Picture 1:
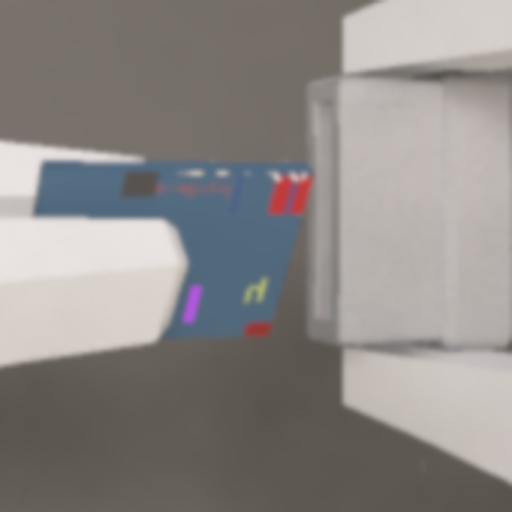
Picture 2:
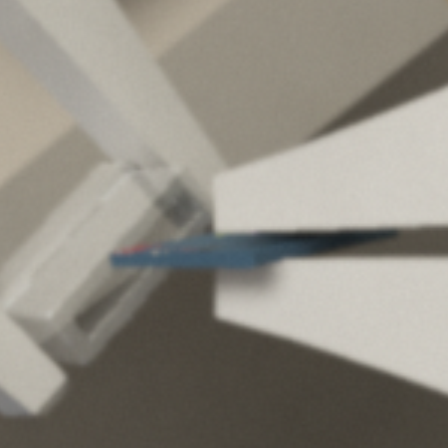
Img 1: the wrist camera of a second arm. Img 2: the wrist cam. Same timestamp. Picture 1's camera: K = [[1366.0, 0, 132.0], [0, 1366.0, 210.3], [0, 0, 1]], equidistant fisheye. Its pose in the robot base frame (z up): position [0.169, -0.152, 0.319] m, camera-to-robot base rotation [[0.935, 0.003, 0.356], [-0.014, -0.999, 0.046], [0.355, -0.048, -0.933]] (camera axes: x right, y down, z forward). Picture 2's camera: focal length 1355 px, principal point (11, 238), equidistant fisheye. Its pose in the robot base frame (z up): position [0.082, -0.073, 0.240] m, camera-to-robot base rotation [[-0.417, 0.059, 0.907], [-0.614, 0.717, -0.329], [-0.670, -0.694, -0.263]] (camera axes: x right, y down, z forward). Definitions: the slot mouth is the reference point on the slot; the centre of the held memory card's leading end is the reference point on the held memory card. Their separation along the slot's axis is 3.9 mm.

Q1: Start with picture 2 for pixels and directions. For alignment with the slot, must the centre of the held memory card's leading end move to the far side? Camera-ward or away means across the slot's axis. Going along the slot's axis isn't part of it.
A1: No
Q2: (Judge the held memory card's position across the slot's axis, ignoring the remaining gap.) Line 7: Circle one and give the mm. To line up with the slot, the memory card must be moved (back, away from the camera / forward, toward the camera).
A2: Forward, toward the camera, 5 mm
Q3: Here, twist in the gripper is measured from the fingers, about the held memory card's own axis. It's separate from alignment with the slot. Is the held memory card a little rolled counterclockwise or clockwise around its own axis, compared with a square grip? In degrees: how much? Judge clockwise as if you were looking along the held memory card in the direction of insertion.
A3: 8 degrees counterclockwise
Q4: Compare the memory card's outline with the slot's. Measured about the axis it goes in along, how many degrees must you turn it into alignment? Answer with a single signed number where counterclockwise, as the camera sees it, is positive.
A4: +34 degrees
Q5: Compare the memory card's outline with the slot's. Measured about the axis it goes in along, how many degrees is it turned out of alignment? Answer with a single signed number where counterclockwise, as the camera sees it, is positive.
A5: -34 degrees
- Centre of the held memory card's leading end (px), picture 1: (288, 252)
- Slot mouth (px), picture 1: (323, 210)
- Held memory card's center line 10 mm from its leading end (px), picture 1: (210, 253)
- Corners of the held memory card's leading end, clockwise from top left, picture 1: (309, 163), (315, 173), (269, 335), (263, 324)
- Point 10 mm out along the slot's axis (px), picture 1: (246, 210)
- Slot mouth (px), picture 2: (138, 262)
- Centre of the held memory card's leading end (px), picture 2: (181, 246)
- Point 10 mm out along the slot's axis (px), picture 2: (177, 262)
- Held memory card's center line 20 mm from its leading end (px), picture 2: (268, 244)
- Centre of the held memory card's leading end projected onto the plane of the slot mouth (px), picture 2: (165, 246)
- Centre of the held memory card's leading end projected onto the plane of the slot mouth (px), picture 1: (318, 251)
